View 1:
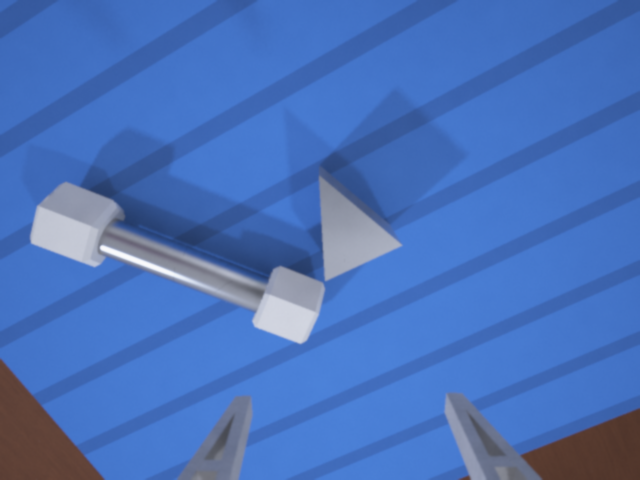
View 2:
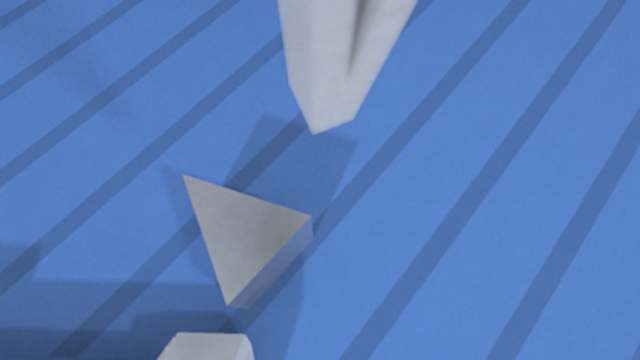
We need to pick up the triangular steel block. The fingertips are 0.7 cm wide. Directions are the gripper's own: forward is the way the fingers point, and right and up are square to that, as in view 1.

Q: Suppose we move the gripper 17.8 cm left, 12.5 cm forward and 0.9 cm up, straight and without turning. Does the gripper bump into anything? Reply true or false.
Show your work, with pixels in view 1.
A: Path of the gripper's tip: (348, 404) to (39, 255)
Height above the table: 15.1 cm to 2.6 cm
After 21.0 cm, a finger hits the dumbbell at (90, 254).
Answer: true

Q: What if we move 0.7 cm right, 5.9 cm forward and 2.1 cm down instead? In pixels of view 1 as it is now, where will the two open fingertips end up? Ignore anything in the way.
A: (289, 358) and (420, 356)

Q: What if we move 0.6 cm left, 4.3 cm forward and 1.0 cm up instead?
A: (252, 313) and (401, 311)
